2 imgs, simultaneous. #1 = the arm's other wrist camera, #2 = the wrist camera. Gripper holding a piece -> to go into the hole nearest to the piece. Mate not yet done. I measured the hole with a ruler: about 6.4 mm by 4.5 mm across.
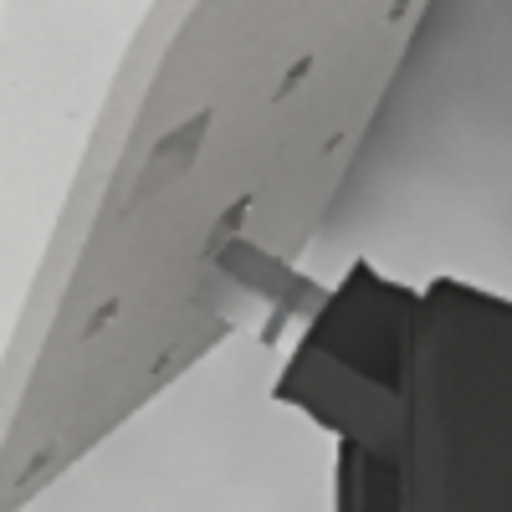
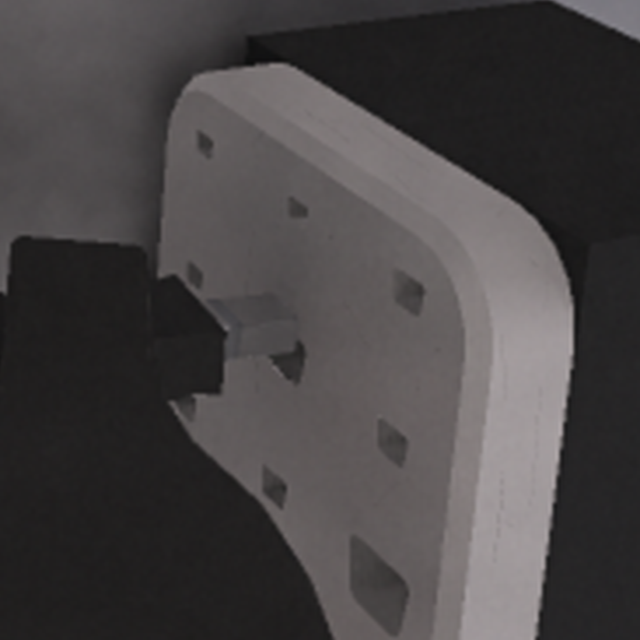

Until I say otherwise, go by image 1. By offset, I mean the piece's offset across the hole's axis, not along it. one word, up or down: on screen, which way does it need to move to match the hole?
up
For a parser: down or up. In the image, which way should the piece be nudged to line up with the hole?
up
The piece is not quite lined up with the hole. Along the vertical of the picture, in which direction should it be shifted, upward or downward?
Upward
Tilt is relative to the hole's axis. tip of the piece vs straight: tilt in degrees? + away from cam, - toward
-7°
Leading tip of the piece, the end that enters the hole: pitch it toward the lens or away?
Away
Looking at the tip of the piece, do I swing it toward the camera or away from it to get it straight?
Away
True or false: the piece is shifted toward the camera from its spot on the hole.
False
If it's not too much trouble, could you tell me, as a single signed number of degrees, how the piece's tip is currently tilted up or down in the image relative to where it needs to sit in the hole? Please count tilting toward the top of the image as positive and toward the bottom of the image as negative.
-4°
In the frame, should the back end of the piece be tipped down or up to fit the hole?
down
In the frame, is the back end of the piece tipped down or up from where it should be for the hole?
up
